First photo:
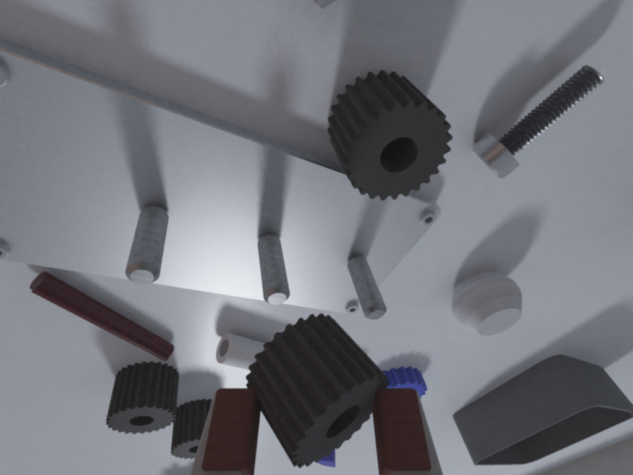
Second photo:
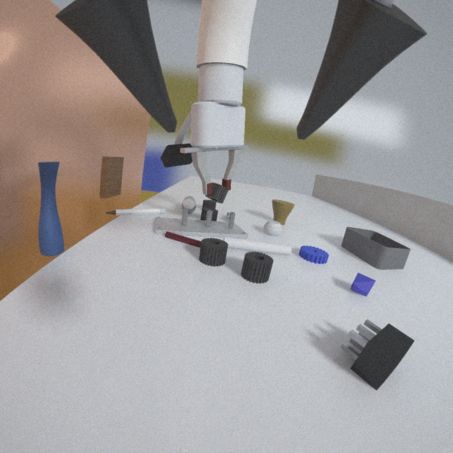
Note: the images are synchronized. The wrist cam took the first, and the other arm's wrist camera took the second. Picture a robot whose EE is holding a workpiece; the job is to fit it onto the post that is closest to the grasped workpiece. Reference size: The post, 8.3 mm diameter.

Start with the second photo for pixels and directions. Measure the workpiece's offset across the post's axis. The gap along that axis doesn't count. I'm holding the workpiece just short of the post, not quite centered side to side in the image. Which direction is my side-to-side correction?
Leftward.
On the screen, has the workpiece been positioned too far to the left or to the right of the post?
It has been positioned too far to the right.
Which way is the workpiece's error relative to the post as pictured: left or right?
Right
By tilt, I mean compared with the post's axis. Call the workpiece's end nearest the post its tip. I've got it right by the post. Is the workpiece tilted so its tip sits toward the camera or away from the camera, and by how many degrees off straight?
Tip toward the camera, 19°
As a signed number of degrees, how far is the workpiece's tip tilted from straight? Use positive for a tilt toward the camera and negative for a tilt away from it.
+19°
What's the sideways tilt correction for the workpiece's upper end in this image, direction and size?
Left, 15°
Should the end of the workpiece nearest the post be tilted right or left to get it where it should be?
right
